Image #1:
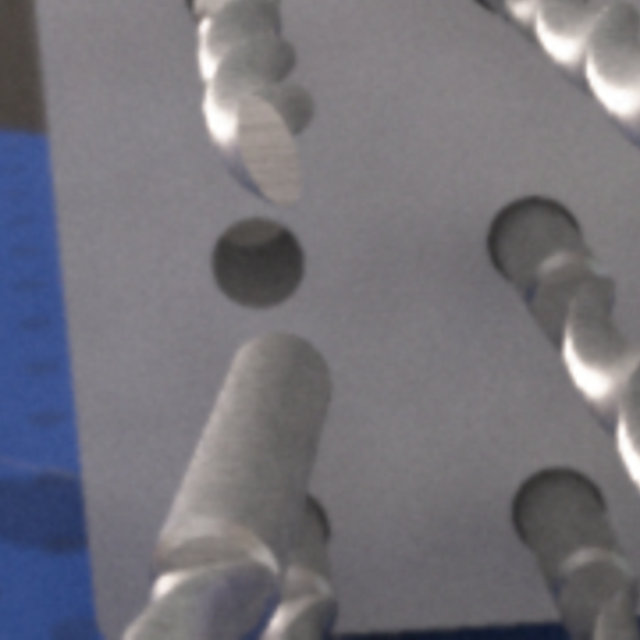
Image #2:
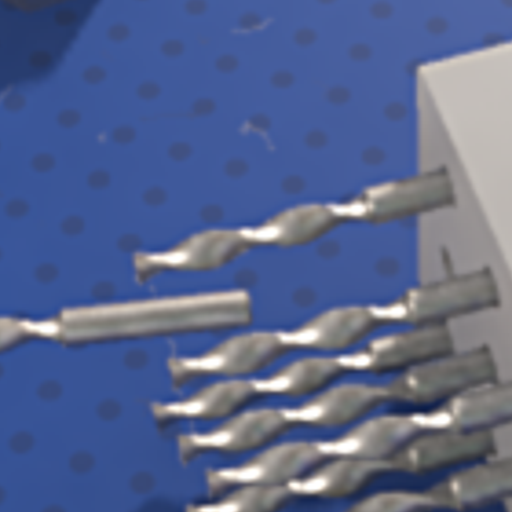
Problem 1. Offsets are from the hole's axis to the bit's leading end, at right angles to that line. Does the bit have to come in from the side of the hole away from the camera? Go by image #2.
No

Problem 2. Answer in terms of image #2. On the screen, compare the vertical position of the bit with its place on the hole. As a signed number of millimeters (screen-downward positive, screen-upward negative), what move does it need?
+2.2 mm

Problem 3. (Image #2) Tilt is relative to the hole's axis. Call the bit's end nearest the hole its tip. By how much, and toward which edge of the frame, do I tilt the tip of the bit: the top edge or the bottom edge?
9° toward the top edge

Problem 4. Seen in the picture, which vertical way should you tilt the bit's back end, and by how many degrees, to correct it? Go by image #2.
Down, 9°

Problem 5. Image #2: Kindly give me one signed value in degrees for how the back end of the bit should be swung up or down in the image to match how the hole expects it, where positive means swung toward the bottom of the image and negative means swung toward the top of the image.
+9°

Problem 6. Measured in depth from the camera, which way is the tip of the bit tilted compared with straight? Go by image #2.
Toward the camera

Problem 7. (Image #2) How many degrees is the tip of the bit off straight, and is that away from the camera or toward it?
3°, toward the camera

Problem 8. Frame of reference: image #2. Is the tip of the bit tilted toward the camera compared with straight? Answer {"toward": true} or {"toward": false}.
{"toward": true}
